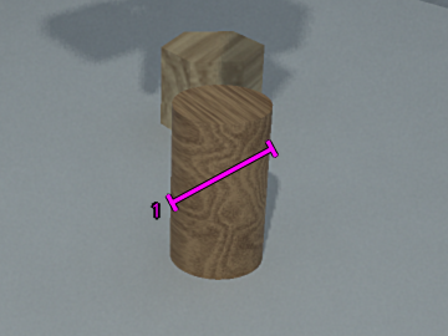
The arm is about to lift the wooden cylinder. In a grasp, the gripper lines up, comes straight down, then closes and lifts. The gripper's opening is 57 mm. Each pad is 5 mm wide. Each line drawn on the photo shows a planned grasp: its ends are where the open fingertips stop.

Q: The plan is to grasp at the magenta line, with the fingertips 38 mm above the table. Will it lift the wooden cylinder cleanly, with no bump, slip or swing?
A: Yes.
